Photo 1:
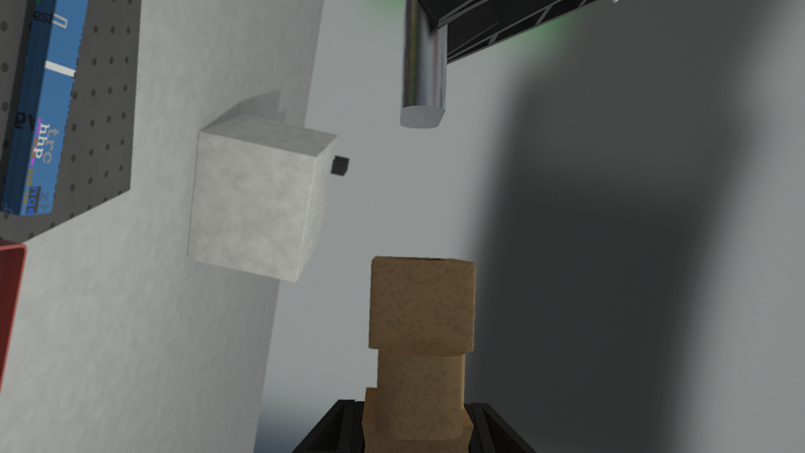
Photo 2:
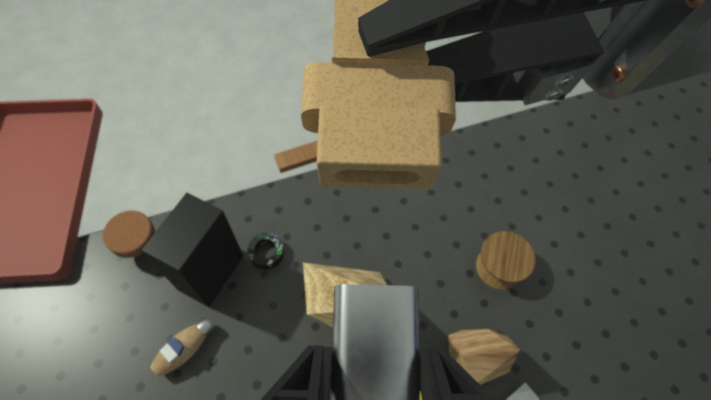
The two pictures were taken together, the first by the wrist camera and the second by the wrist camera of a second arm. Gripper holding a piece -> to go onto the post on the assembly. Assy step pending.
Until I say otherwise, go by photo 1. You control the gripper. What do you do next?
It's lined up and straight, so guide it straight on.
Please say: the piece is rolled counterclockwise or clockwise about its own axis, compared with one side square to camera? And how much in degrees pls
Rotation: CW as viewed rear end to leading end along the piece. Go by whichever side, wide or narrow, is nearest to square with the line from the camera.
4 deg clockwise
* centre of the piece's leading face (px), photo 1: [418, 258]
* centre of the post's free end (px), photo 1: [421, 118]
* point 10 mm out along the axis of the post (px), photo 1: [419, 171]
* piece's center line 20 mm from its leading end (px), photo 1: [415, 368]
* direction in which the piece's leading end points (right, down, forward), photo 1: [0.03, -1.00, 0.03]
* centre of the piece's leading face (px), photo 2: [377, 177]
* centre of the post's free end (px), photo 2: [376, 287]
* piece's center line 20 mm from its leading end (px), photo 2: [377, 102]
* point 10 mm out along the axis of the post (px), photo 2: [376, 243]
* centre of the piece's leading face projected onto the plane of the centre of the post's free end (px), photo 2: [376, 287]
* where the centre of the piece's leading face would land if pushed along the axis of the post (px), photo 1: [423, 118]
